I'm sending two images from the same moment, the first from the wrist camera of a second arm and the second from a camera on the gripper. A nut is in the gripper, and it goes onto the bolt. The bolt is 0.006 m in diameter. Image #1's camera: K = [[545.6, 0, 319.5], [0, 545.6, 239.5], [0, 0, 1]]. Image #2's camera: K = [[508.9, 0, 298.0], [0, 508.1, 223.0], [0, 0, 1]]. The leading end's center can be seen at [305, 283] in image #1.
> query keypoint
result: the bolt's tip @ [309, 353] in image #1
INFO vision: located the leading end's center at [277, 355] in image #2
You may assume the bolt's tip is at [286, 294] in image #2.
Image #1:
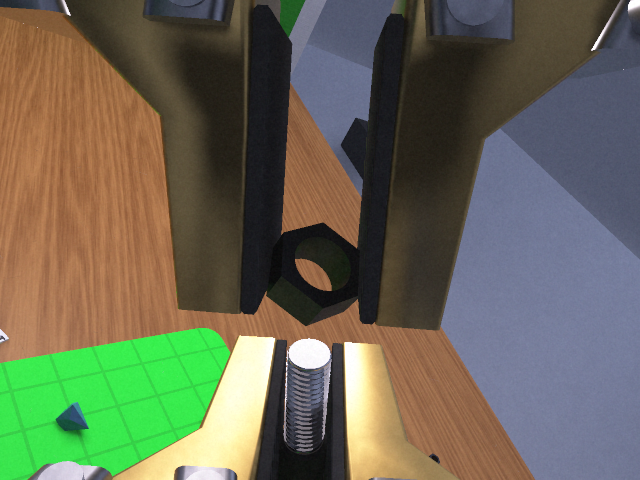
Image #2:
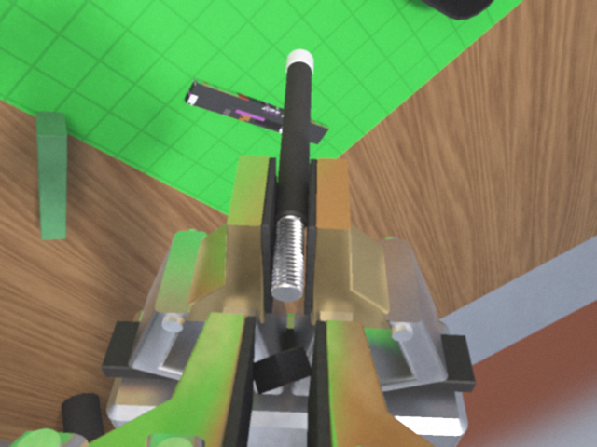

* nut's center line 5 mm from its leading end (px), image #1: [322, 263]
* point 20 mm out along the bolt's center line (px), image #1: [318, 222]
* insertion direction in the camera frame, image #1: [-0.06, 0.84, 0.54]
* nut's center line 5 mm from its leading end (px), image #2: [286, 383]
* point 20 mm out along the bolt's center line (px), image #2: [280, 399]
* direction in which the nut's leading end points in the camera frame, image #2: [-0.33, -0.90, 0.29]
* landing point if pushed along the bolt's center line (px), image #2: [281, 296]
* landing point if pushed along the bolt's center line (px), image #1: [301, 357]

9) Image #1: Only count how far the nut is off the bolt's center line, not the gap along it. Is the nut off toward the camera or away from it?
toward

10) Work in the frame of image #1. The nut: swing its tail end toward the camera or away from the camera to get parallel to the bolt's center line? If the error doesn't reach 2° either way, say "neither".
away

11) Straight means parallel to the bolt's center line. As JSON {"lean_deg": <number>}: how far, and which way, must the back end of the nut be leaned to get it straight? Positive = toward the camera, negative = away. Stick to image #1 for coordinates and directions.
{"lean_deg": -22}

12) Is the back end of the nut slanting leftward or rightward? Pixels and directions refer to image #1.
It slants rightward.

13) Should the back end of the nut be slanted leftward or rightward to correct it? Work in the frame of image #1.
It should be slanted leftward.

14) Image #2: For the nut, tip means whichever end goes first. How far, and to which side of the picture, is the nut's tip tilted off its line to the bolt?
22° to the left
